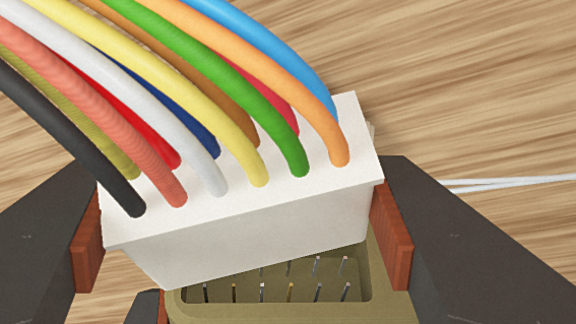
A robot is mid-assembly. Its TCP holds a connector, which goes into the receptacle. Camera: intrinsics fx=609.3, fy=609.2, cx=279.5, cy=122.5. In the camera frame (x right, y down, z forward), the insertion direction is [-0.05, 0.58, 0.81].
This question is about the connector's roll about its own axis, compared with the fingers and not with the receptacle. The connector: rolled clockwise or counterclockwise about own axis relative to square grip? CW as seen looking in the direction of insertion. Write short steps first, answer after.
Across its leading end, its midline runs from [156, 254] to [356, 204]
Square in the fingers, that would run from [156, 234] to [360, 225]
So it's rolled about 12° counterclockwise
Answer: counterclockwise

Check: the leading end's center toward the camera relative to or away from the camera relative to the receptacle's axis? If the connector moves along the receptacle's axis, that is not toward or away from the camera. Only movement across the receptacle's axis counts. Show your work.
Leading end at [257, 229], receptacle at [276, 268]
Gap along the axis ≈ 15.8 mm
Pushed straight in, it lands at [255, 262]
Its miss has a component of 3.9 px away from the camera
Scale that way ≈ 4.52 px/mm
Offset = 3.9 / 4.52 = 0.9 mm
Answer: away

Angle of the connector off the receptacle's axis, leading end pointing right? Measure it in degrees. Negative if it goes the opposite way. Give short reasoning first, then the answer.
Leading end at [257, 229]
20 mm back along its center line: [243, 190]
If it were straight, that would be at [259, 175]
The difference has a component of 14.6 px left
At about 6.19 px/mm, that's 14.6 / 6.19 = 2.4 mm
Its tail end leans asin(2.4 / 20) = 7° that way, so its leading end points right
Answer: 7

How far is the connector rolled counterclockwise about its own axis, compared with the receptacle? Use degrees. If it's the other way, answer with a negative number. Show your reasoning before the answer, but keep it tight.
Across its leading end, its midline runs from [156, 254] to [356, 204]
Matched to the receptacle, that would run from [155, 234] to [360, 224]
So it's rolled about 12° counterclockwise
Answer: 12

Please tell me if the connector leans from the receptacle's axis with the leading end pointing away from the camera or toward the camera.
away

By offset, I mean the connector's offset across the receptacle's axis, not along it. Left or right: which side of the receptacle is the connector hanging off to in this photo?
left

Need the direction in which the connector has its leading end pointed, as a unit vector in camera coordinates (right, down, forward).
[0.08, 0.47, 0.88]
